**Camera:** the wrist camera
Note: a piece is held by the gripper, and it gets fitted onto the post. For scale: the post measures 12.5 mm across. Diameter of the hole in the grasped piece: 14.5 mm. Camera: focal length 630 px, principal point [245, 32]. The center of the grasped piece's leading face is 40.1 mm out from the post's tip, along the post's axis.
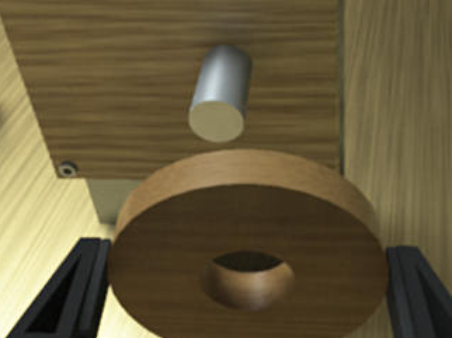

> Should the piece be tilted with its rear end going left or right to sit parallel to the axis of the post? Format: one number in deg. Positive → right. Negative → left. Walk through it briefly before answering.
Leading end at [248, 244]
10 mm back along its center line: [246, 301]
If it were straight, that would be at [241, 301]
The difference has a component of 5.3 px right
At about 6.8 px/mm, that's 5.3 / 6.8 = 0.8 mm
Its rear end leans asin(0.8 / 10) = 5° that way, so its leading end points left
=> -5
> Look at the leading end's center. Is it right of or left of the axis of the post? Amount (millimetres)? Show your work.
Leading end at [248, 244], post at [216, 121]
Gap along the axis ≈ 40.1 mm
Pushed straight on, it lands at [267, 87]
Its miss has a component of 44.7 px right
Scale that way ≈ 4.58 px/mm
Offset = 44.7 / 4.58 = 9.8 mm
=> right, 9.8 mm
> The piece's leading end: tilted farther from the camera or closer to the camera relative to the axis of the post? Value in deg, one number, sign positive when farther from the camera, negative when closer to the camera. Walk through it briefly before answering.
Leading end at [248, 244]
10 mm back along its center line: [246, 301]
If it were straight, that would be at [241, 301]
The difference has a component of 0.9 px closer to the camera
At about 3.98 px/mm, that's 0.9 / 3.98 = 0.2 mm
Its rear end leans asin(0.2 / 10) = 1° that way, so its leading end points farther from the camera
=> +1
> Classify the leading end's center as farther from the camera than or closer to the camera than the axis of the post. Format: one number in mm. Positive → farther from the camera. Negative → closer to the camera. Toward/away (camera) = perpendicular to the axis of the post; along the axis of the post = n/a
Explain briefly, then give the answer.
Leading end at [248, 244], post at [216, 121]
Gap along the axis ≈ 40.1 mm
Pushed straight on, it lands at [267, 87]
Its miss has a component of 42.2 px closer to the camera
Scale that way ≈ 3.47 px/mm
Offset = 42.2 / 3.47 = 12.2 mm
=> -12.2
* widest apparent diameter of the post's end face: 56 px
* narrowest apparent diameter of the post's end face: 41 px
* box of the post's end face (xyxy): [188, 100, 243, 142]
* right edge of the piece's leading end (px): [377, 258]
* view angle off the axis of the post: 43°
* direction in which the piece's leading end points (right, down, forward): [0.02, -0.55, 0.83]
